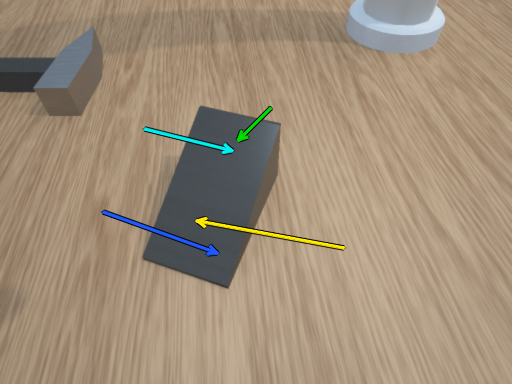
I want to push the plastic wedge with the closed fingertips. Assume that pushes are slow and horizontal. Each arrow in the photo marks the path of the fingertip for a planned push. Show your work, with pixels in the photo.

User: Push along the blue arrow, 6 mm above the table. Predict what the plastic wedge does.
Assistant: Center of mass: [223, 182]
Path: [103, 212] to [216, 252]
Looking along the push, its line passes 39 mm right of the center of mass.
Pushing on the right turns it counterclockwise.
Answer: It slides, and turns counterclockwise by about 45° (seen from above).
